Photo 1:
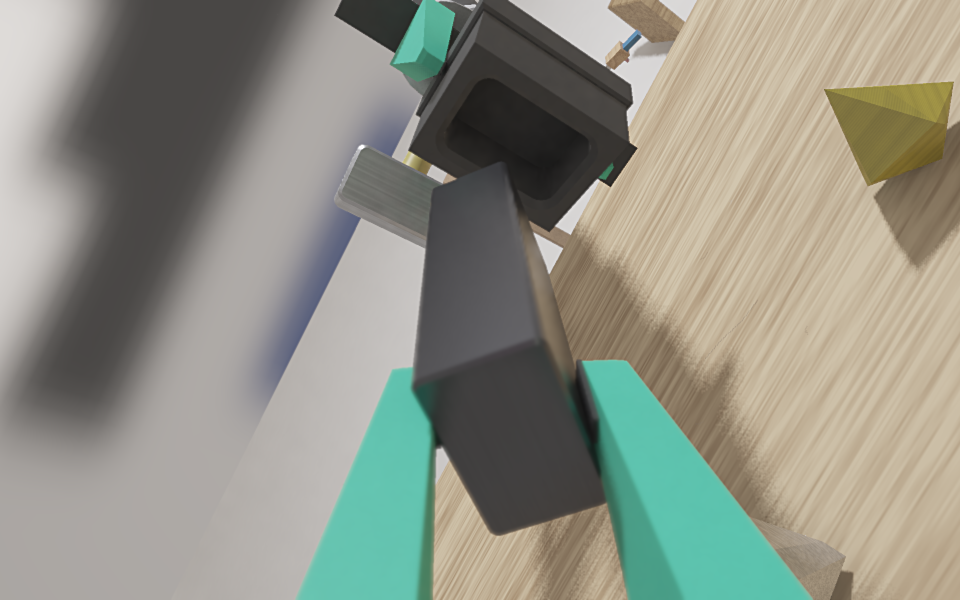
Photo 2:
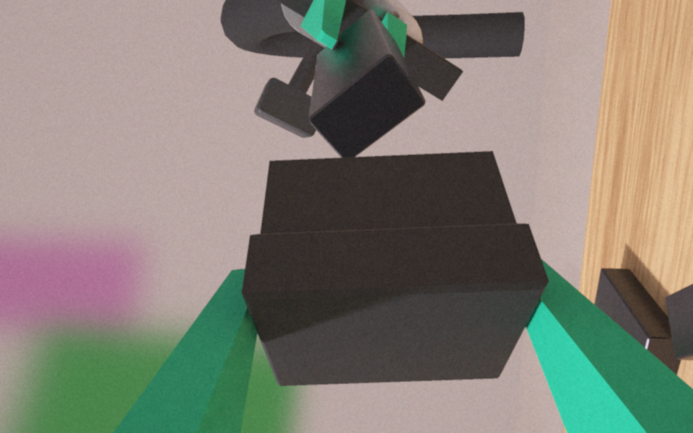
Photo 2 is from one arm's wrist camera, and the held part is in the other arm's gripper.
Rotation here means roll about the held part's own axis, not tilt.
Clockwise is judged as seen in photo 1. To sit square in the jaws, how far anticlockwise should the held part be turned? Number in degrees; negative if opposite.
-21
